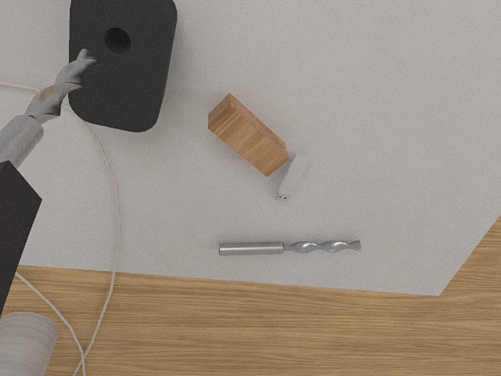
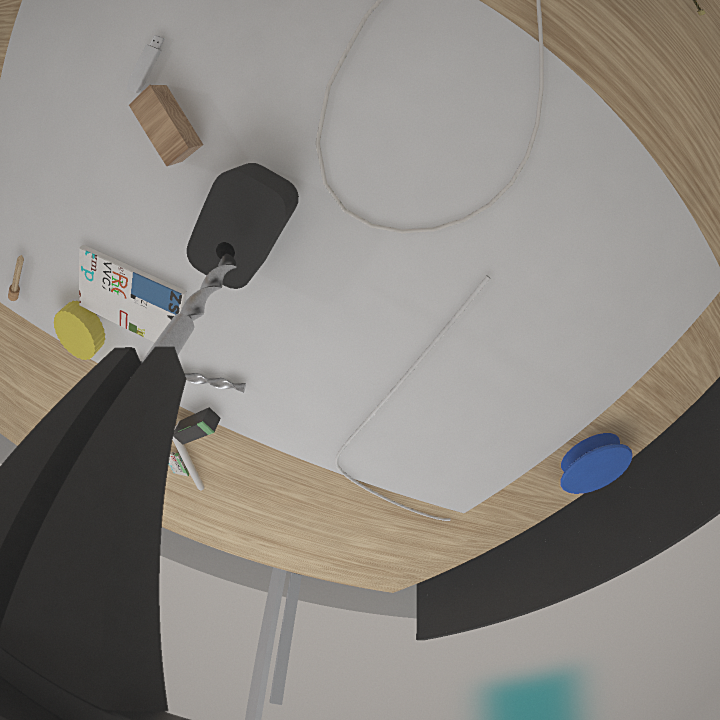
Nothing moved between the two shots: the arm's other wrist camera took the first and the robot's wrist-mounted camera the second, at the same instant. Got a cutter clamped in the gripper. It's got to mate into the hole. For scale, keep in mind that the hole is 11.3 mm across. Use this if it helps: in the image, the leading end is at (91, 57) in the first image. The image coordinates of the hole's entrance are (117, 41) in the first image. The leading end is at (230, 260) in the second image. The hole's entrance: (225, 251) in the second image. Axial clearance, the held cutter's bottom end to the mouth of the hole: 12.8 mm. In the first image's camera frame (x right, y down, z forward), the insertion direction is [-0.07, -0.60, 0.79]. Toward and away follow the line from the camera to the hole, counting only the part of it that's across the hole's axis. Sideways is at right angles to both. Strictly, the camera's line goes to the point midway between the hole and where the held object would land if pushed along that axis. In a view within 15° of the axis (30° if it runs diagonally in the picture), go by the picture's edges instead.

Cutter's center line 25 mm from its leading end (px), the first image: (69, 81)
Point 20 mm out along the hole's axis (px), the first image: (107, 56)
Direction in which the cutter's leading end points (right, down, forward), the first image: [0.00, -0.62, 0.79]
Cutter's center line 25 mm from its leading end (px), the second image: (213, 282)
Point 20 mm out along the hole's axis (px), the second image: (209, 266)
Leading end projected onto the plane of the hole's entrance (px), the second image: (239, 251)
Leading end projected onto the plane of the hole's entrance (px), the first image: (99, 47)
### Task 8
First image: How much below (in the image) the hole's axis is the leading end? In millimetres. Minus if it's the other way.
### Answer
2
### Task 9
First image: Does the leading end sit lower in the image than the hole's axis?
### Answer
Yes
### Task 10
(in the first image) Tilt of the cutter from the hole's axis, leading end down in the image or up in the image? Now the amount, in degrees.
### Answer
1° up
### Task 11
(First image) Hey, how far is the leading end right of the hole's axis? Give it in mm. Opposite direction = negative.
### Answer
-8
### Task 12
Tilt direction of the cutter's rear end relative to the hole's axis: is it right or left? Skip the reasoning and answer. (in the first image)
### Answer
Left
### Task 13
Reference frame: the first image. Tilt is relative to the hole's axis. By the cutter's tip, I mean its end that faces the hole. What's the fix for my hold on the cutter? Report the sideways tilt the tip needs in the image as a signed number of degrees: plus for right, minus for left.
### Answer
-4°
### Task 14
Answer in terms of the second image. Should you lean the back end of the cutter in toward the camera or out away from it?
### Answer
away
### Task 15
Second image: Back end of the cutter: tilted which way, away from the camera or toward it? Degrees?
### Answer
Toward the camera, 3°
